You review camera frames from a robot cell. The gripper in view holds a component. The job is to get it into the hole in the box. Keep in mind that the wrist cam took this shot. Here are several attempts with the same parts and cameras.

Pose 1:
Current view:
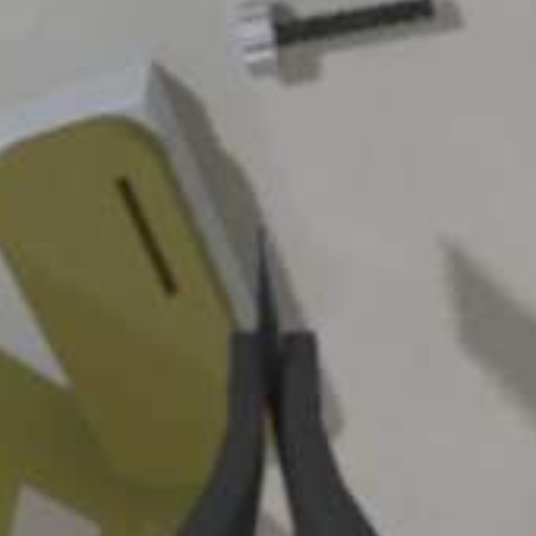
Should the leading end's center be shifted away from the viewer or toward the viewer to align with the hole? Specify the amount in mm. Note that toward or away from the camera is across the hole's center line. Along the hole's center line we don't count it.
away, 10 mm

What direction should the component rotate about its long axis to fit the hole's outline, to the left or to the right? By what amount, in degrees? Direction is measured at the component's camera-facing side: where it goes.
left, 9.0 deg

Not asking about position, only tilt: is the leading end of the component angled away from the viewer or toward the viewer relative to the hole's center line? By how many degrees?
away, 2.6 deg

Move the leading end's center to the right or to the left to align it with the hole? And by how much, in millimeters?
left, 19 mm

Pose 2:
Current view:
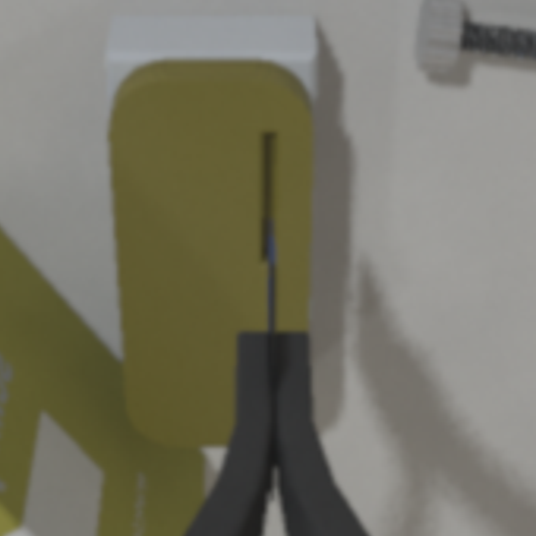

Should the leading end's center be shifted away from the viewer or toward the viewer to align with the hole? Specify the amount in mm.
0 mm

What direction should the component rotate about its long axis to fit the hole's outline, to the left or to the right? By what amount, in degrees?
0.0 deg

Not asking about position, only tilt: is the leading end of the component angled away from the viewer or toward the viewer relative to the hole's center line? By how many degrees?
0.0 deg

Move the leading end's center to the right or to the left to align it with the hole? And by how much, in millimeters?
0 mm

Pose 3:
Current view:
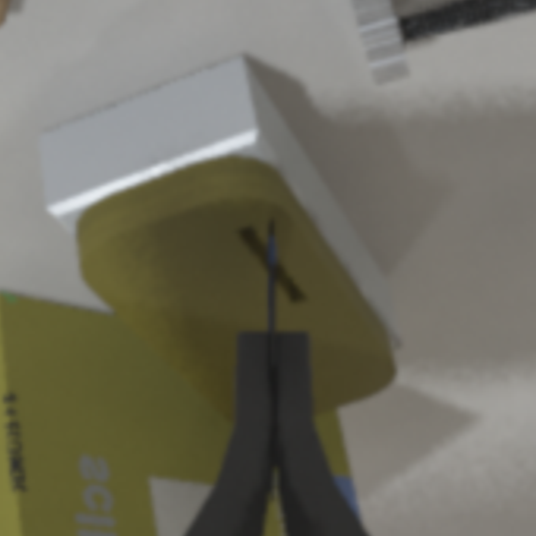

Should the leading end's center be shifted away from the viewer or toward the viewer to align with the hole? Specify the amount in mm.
away, 2 mm

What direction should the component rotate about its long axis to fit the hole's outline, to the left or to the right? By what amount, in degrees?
left, 23.0 deg

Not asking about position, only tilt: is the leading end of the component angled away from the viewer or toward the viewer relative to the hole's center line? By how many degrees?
away, 24.1 deg

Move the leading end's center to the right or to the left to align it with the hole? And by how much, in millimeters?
right, 1 mm

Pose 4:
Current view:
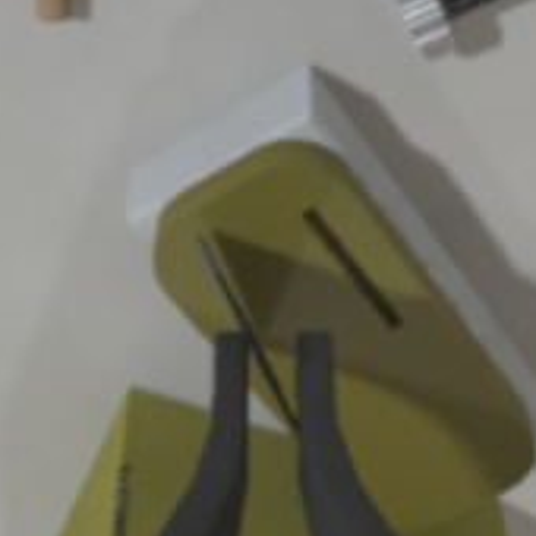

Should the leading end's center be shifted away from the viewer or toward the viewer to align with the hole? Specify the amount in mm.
toward, 2 mm

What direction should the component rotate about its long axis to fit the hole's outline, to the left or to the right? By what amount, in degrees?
left, 11.9 deg

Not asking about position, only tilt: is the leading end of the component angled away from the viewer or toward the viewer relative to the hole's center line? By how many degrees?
away, 1.3 deg

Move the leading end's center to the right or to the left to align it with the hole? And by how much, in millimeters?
right, 17 mm

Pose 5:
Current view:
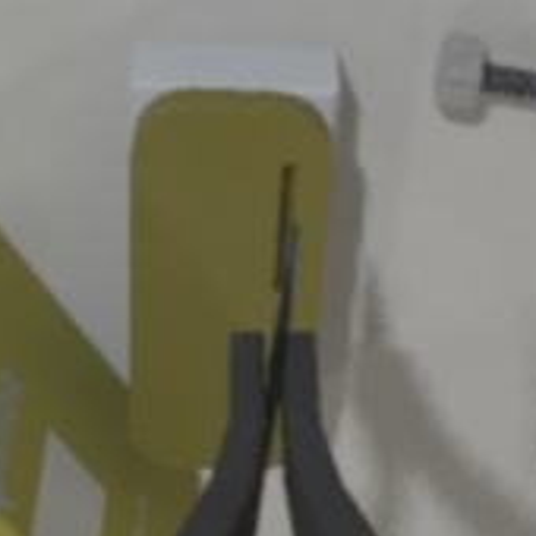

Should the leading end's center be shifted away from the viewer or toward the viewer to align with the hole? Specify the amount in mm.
away, 5 mm

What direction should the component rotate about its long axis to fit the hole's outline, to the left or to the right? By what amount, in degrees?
right, 0.3 deg

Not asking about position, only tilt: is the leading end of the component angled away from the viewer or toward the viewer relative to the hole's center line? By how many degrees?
away, 1.1 deg

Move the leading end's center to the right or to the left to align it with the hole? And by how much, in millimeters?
left, 1 mm

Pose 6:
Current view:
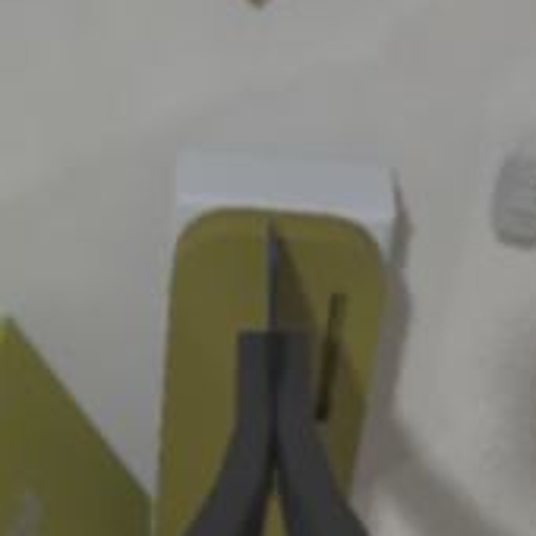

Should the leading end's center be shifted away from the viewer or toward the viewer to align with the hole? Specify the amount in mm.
away, 14 mm

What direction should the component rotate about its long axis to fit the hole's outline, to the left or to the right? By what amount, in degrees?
right, 5.1 deg

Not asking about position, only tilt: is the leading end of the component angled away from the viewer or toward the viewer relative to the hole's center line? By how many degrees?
toward, 0.9 deg

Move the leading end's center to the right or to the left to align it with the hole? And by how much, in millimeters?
right, 8 mm

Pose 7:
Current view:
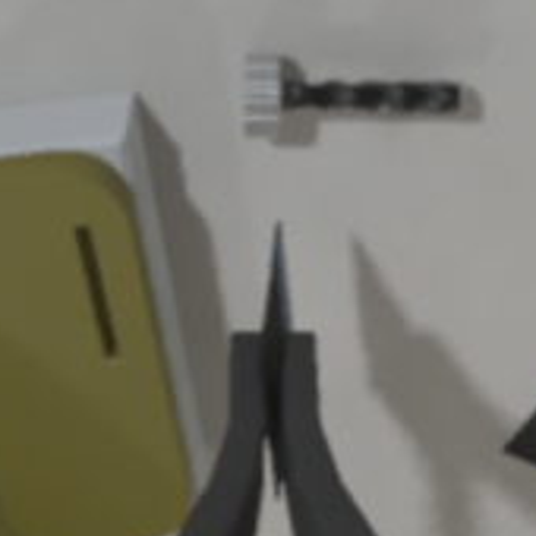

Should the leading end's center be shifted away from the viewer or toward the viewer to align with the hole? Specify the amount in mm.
away, 6 mm

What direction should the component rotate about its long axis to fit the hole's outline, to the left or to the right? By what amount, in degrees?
left, 1.1 deg

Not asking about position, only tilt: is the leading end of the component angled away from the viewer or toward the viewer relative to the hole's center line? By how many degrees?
away, 0.6 deg

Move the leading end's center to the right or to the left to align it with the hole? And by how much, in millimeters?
left, 26 mm

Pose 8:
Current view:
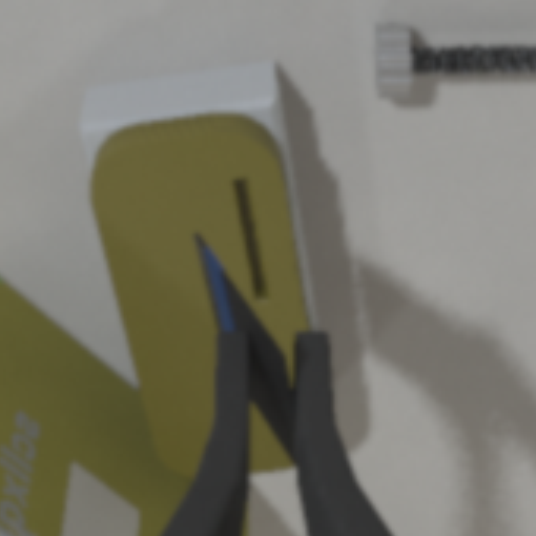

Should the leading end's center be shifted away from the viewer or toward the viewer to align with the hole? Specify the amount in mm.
away, 11 mm

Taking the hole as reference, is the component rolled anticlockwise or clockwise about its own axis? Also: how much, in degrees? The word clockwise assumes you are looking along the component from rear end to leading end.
anticlockwise, 1.4 deg

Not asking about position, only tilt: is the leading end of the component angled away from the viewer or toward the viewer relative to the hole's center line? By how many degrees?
away, 4.6 deg

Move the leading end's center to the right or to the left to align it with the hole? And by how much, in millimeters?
right, 6 mm
